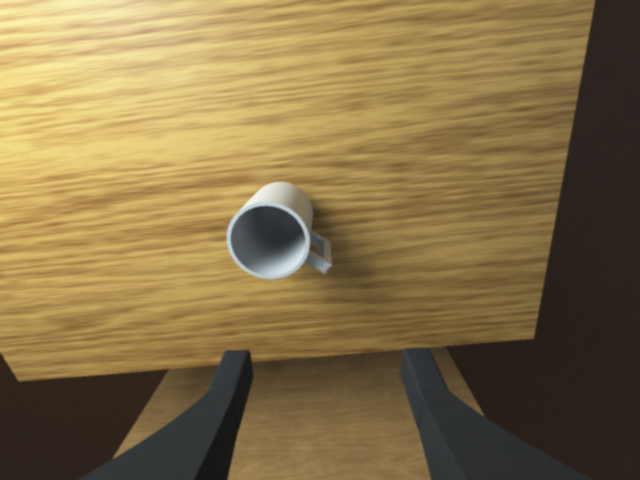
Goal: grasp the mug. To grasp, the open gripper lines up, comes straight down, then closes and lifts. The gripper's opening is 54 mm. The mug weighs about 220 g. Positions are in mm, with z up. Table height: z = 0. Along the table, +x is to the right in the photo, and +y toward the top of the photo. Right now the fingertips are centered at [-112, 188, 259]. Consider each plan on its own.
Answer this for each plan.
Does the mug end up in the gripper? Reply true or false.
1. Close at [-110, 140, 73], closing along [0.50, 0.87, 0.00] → true
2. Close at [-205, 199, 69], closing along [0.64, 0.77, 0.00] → false
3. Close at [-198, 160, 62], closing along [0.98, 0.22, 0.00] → true
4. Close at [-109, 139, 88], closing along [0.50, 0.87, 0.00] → false
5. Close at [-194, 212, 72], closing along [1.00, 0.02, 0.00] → false
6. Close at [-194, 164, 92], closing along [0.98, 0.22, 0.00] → true
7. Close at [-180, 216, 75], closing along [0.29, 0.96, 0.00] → false
